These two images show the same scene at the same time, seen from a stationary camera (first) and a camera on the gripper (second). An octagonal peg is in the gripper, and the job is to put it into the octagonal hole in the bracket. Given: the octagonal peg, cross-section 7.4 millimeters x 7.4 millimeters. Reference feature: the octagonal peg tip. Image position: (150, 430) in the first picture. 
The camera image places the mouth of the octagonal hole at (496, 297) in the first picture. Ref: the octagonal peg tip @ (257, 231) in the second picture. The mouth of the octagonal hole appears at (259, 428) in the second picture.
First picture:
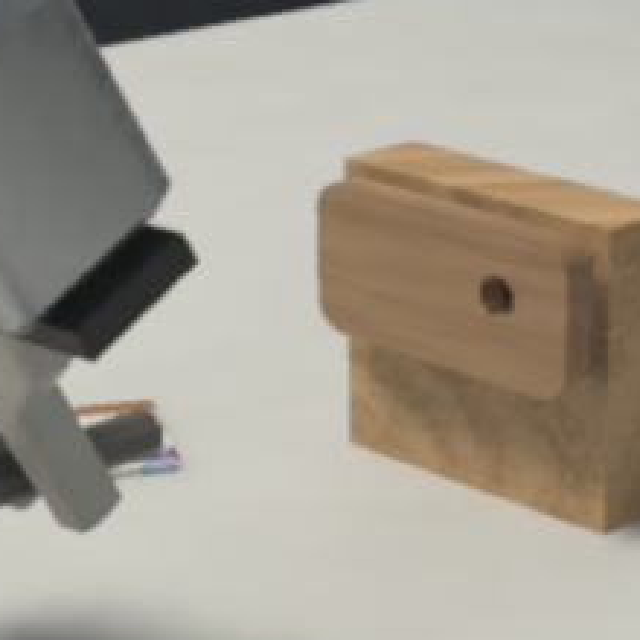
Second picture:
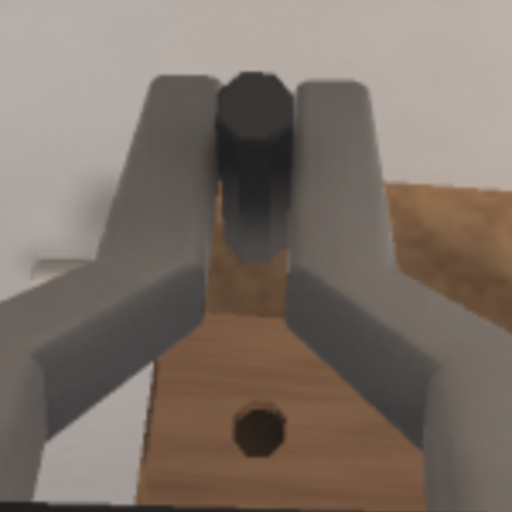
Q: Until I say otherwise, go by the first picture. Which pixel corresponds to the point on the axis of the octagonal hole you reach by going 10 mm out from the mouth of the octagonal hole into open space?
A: (460, 309)

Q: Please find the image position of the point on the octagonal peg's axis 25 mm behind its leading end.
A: (24, 472)

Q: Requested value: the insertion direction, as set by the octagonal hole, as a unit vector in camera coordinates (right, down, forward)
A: [0.62, -0.26, 0.74]

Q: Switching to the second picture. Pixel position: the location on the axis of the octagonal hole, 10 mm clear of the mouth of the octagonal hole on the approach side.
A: (258, 413)

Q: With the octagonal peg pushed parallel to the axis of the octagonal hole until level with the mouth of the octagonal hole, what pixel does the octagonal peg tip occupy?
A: (260, 406)

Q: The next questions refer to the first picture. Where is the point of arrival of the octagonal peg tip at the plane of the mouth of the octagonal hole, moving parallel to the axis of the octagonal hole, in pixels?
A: (496, 314)

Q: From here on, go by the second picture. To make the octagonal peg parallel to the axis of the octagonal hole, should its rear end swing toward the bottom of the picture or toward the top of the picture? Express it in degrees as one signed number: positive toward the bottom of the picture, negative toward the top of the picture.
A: 0

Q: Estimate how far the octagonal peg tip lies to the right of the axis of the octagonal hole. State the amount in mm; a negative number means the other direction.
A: 0

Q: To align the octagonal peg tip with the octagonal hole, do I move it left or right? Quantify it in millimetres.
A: 0 mm

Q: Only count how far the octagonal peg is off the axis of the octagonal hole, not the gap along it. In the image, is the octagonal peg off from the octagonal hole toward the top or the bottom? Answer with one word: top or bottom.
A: top

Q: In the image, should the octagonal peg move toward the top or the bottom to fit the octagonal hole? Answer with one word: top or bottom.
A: bottom

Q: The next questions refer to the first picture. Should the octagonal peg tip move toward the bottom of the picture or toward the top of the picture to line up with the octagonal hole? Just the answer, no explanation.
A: up
